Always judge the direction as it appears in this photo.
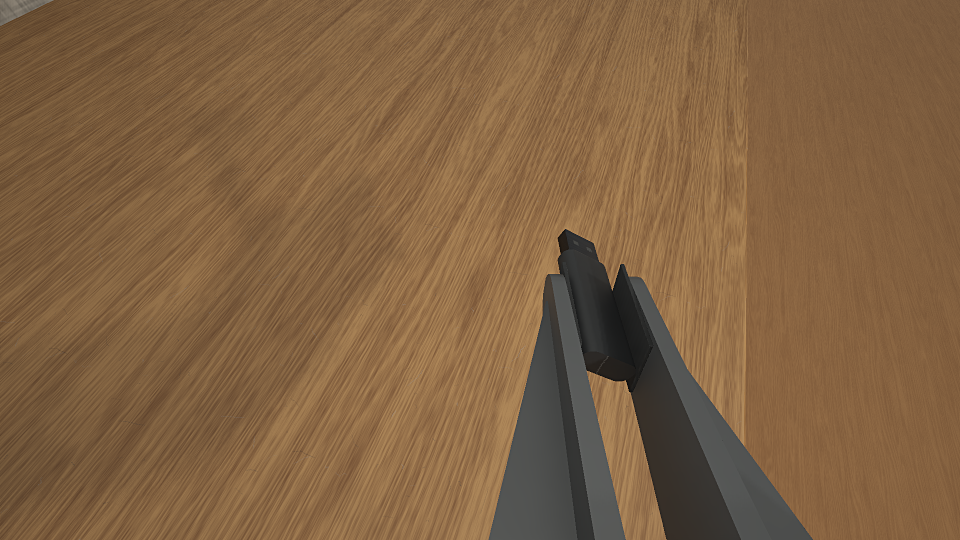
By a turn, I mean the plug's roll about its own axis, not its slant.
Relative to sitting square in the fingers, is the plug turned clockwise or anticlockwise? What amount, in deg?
clockwise, 27.8°
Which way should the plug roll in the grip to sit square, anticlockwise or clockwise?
anticlockwise
